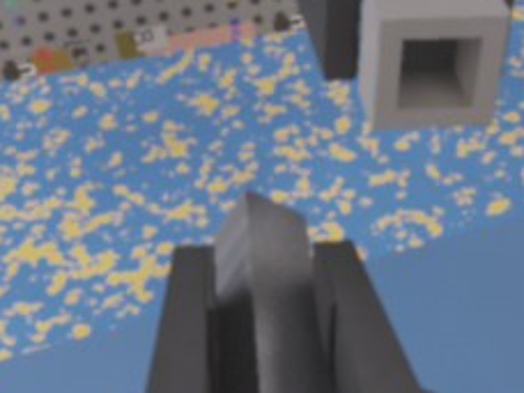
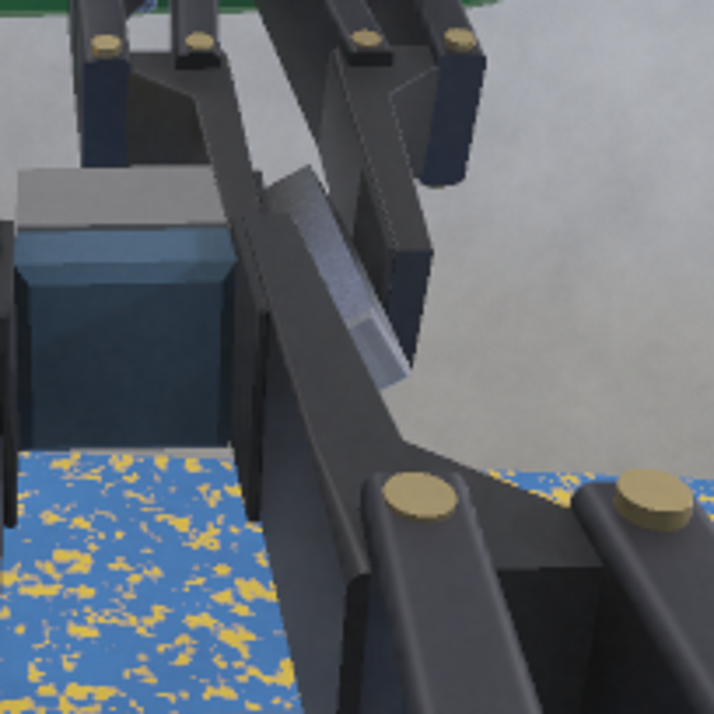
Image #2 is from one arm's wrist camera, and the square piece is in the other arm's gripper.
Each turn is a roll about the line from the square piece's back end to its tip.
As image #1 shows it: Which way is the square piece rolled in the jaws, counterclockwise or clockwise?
Clockwise
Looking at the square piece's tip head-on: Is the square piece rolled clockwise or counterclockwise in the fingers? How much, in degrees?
Counterclockwise, 30.2°
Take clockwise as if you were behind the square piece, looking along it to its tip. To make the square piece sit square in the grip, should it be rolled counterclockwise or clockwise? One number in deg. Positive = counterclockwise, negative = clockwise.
30.2
